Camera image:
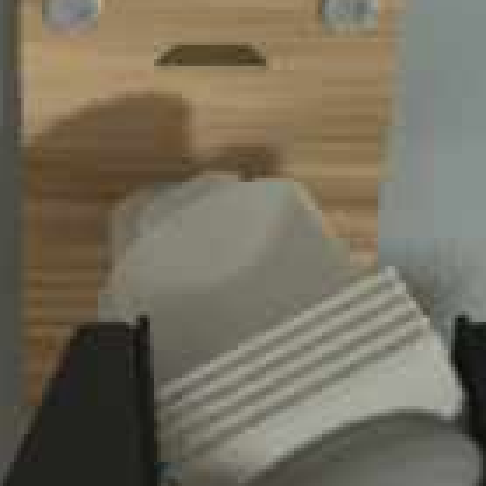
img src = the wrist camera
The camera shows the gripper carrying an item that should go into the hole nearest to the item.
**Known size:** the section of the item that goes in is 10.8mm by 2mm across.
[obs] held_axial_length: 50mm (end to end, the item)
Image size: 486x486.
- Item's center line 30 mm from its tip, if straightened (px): (202, 400)
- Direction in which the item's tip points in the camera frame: [-0.24, -0.55, 0.80]
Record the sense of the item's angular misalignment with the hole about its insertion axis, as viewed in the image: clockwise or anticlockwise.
anticlockwise
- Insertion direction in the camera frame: [0.00, -0.57, 0.82]
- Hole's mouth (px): (210, 57)
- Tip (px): (181, 193)
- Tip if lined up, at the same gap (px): (226, 176)
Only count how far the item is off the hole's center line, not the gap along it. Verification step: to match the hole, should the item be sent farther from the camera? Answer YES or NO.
NO
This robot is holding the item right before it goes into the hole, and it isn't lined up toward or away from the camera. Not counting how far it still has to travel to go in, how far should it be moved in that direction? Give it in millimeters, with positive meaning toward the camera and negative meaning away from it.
+1.3 mm
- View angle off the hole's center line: 30 degrees
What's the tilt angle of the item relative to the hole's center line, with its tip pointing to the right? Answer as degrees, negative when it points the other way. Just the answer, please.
-14
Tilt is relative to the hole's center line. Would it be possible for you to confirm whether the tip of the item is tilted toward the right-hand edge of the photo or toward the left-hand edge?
It is tilted toward the left-hand edge.
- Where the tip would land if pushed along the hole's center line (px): (169, 73)
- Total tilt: 14 degrees
